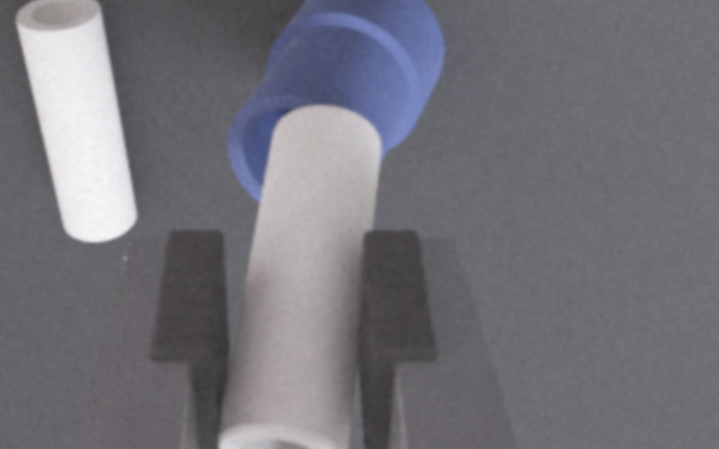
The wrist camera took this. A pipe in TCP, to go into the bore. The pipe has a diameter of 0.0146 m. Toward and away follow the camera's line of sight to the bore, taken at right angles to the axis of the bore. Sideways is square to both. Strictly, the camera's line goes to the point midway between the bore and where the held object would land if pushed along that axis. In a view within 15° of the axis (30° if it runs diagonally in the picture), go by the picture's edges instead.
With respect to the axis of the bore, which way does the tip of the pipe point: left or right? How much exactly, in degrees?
17 degrees left
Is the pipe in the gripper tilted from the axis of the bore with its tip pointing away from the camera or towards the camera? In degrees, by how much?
8 degrees towards
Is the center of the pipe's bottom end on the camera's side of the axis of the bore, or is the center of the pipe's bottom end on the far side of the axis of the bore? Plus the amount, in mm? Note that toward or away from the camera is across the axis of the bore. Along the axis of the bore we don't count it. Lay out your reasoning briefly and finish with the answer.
Tip at [326, 143], bore at [295, 162]
Gap along the axis ≈ 3.5 mm
Pushed straight in, it lands at [335, 130]
Its miss has a component of 48.5 px towards the camera
Scale that way ≈ 5.57 px/mm
Offset = 48.5 / 5.57 = 8.7 mm
Answer: 8.7 mm to the camera's side
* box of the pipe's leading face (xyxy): [273, 106, 380, 178]
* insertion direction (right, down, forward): [0.34, -0.61, 0.72]
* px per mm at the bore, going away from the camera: 5.3
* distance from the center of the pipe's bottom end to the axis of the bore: 9.0 mm
